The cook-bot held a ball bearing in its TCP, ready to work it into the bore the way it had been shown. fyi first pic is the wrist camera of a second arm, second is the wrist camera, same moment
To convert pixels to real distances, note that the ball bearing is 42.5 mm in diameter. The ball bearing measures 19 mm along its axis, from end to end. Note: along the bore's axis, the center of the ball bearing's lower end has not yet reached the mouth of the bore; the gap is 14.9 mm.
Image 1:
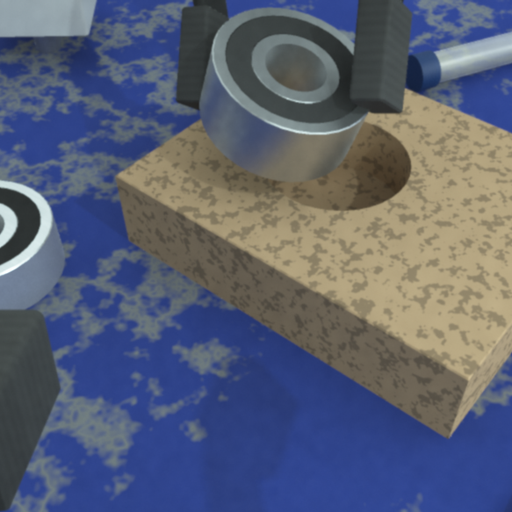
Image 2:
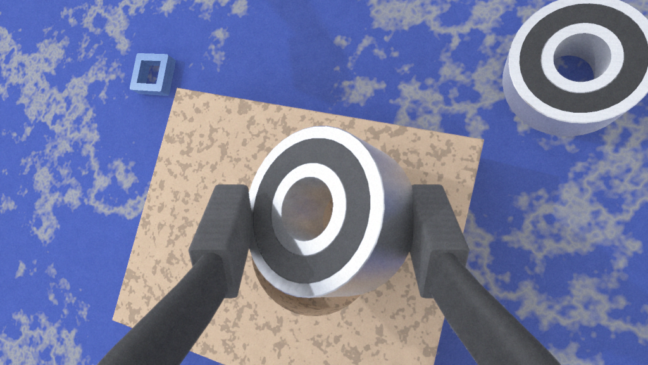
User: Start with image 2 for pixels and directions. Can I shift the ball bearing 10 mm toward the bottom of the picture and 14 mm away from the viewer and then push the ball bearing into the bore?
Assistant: No. Tilt the ball bearing's tail end 2° toward the bottom of the picture and 19° toward the viewer, pivoting on its leading end. Then make that move, and guide it straight in.
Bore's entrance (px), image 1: (336, 160)
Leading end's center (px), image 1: (277, 118)
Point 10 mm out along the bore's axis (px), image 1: (338, 131)
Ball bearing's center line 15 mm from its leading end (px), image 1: (292, 78)
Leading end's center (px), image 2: (346, 218)
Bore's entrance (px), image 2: (311, 247)
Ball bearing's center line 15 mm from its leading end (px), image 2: (315, 210)
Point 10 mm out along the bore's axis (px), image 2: (301, 247)
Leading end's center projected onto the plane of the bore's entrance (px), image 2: (357, 221)
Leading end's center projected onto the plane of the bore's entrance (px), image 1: (277, 163)
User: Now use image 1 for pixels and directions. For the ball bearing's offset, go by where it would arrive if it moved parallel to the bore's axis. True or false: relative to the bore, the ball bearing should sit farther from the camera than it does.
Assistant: True
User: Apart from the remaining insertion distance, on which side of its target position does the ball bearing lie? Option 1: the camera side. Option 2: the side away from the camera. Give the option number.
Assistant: 1
